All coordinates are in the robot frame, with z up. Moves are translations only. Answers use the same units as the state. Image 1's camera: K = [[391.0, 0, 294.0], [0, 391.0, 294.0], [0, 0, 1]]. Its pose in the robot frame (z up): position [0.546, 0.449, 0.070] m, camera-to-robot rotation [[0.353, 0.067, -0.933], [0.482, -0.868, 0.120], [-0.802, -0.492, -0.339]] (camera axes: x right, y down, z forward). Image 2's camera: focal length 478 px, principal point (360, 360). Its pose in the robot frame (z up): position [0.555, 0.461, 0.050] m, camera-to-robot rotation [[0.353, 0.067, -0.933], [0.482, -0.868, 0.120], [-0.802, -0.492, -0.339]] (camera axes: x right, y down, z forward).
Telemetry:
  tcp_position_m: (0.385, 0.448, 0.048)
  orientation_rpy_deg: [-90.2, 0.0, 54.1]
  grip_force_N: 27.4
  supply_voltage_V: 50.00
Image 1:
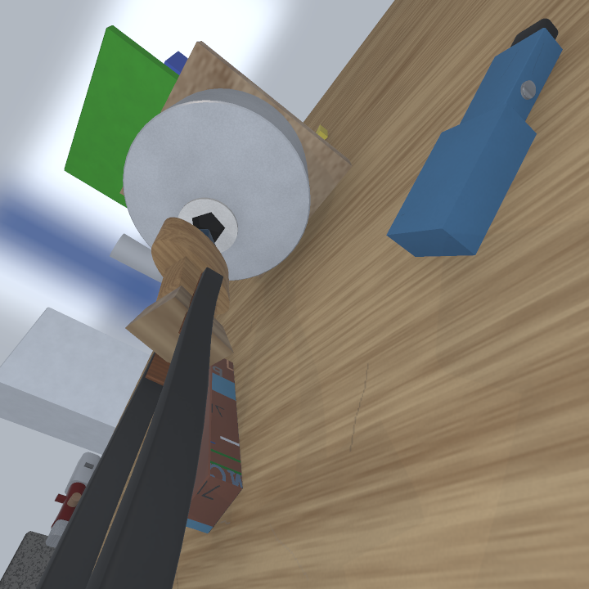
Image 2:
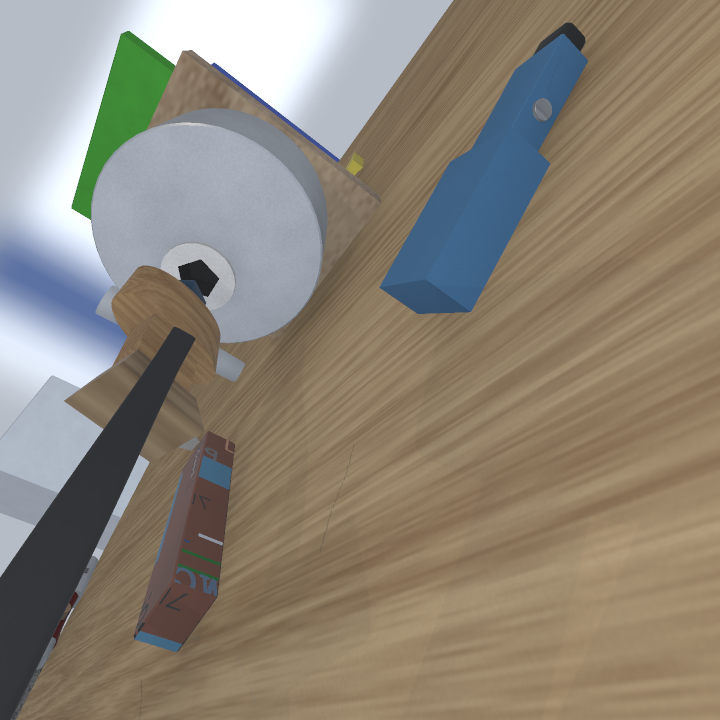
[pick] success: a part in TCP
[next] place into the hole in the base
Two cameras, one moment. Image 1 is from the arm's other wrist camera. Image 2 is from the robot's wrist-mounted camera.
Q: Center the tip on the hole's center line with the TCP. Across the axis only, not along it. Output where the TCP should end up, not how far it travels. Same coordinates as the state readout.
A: (0.386, 0.450, 0.047)
